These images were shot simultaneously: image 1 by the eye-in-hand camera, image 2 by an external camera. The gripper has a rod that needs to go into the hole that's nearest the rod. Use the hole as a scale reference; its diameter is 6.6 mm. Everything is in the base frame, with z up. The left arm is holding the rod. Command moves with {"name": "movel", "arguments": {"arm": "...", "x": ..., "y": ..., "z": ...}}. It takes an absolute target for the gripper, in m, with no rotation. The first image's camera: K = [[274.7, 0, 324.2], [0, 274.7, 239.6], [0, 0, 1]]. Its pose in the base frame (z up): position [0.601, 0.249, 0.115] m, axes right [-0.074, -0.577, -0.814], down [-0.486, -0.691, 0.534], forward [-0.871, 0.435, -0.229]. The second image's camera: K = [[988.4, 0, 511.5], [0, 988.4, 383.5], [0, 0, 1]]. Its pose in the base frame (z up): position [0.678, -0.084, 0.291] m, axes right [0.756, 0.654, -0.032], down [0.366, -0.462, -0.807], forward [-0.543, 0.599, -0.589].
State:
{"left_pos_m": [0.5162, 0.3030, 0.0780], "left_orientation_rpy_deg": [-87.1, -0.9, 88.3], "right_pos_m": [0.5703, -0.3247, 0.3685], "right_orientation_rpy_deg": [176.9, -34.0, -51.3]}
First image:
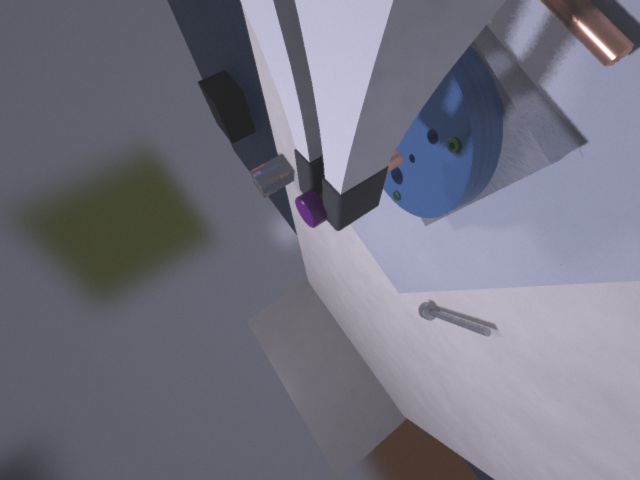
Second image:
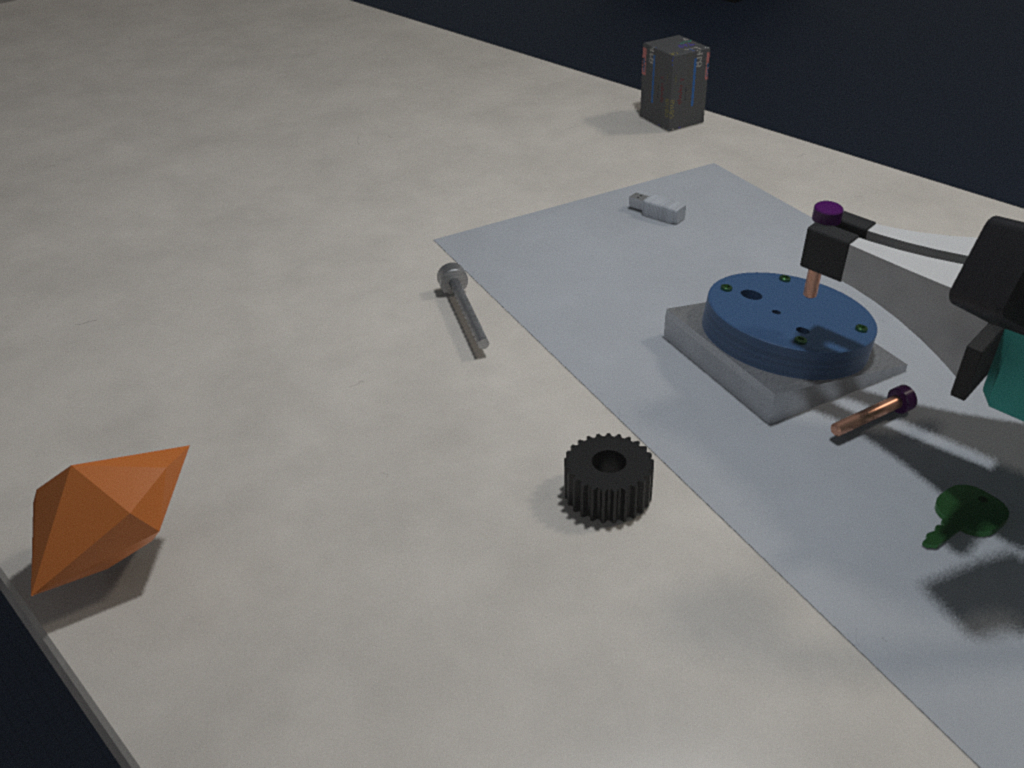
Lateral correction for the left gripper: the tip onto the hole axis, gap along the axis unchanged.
{"name": "movel", "arguments": {"arm": "left", "x": 0.5167, "y": 0.3059, "z": 0.0776}}
